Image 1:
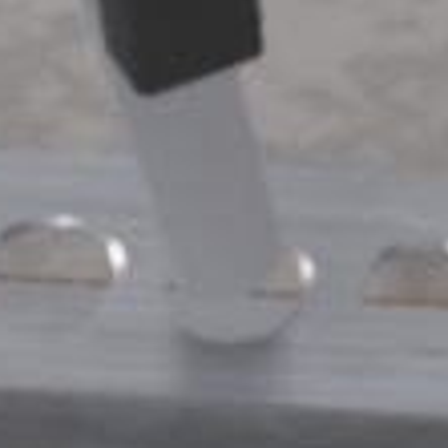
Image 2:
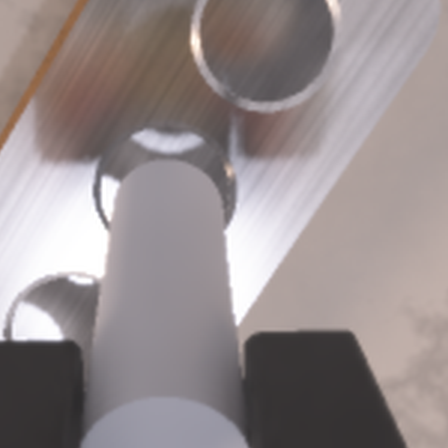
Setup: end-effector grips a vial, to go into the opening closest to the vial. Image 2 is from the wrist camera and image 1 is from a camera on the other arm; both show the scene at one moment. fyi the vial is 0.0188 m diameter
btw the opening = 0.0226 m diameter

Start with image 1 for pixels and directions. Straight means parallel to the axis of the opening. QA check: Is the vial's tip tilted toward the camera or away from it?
The tip is tilted 2° away from the camera.

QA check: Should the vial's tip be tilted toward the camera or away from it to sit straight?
The tip should be tilted 2° toward the camera.

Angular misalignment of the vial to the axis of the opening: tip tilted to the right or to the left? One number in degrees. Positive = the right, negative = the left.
7

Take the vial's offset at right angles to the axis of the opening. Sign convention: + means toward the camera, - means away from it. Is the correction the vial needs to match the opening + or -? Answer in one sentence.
The correction is -.

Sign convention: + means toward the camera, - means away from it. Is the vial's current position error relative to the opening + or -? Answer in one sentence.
The error is +.
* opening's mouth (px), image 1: (236, 283)
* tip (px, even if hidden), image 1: (226, 259)
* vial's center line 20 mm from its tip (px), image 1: (201, 177)
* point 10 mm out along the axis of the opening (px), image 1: (232, 241)
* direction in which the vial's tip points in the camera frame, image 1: [0.12, 0.69, 0.72]
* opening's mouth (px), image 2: (165, 193)
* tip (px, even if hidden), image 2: (167, 210)
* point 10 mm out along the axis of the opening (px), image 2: (165, 206)
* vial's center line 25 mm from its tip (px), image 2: (166, 272)
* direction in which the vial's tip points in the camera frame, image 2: [-0.05, -0.48, 0.87]
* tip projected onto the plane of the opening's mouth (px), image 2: (167, 201)
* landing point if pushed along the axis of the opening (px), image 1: (229, 287)
